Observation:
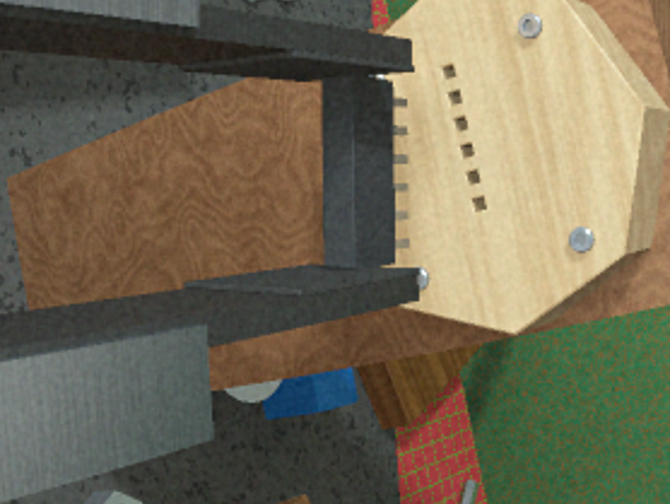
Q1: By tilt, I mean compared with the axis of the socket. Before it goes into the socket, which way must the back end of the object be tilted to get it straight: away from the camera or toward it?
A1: The back end must be tilted 2° away from the camera.
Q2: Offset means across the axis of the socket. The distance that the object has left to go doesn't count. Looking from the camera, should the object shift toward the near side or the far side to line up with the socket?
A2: Near side
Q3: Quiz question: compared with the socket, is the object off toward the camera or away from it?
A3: Away from it
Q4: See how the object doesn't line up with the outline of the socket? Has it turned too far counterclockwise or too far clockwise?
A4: clockwise
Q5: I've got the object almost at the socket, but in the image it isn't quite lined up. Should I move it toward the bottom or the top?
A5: top
